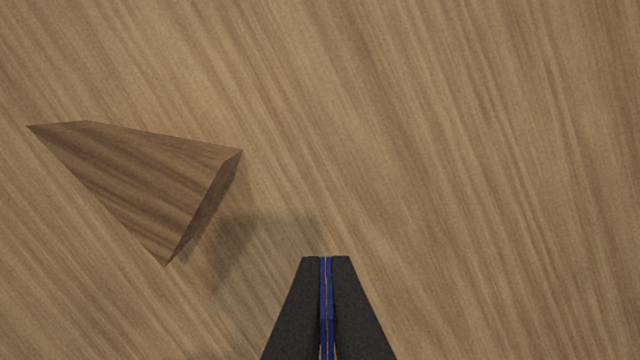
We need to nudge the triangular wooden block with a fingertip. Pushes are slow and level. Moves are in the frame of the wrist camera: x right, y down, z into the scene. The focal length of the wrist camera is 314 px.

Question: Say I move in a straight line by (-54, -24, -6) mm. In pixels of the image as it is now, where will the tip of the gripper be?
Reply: (142, 202)

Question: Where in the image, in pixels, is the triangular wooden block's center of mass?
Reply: (159, 178)

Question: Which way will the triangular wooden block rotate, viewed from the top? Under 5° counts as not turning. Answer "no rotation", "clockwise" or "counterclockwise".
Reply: clockwise

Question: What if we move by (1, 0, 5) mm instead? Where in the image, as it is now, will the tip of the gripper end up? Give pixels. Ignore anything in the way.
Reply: (327, 274)

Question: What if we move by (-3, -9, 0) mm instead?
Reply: (317, 250)

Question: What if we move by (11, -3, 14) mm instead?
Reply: (354, 257)
